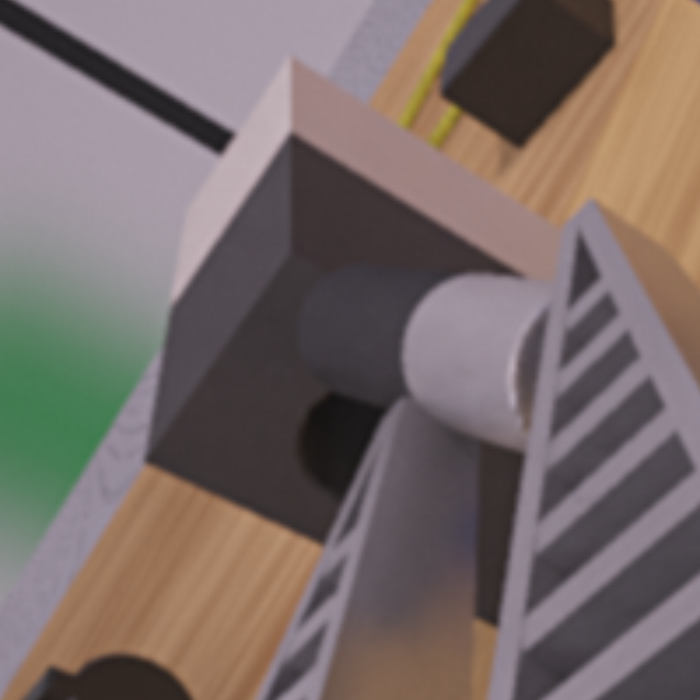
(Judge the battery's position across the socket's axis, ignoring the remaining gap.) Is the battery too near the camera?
Yes
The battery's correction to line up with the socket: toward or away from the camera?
Away
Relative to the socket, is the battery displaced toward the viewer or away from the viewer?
Toward the viewer
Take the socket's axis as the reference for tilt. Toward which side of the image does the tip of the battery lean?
Left
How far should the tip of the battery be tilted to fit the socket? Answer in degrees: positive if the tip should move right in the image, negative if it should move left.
+20.3°
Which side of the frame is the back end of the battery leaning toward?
Right
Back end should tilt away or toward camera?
away
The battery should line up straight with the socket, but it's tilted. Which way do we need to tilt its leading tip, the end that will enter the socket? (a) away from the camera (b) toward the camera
b
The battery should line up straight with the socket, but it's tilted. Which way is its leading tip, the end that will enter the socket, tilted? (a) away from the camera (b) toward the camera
a
